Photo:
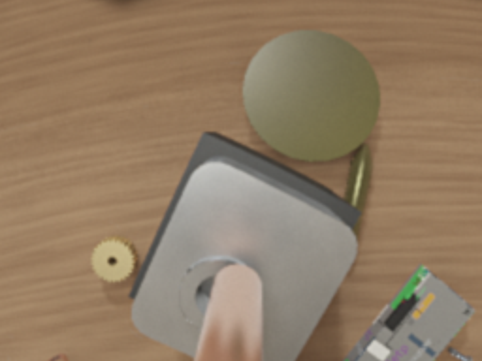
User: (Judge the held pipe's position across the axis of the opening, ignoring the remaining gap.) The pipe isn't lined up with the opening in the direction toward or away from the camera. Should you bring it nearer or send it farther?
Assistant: Farther
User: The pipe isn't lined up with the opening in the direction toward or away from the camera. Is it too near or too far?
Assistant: Too near
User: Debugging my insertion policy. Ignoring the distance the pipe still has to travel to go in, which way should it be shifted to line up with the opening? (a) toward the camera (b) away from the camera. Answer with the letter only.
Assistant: b
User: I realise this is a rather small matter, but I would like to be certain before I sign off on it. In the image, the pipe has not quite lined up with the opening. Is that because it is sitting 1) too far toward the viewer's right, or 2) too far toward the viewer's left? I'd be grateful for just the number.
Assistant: 1
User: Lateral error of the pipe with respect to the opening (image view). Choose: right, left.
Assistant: Right
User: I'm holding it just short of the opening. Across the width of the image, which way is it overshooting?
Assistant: To the right.
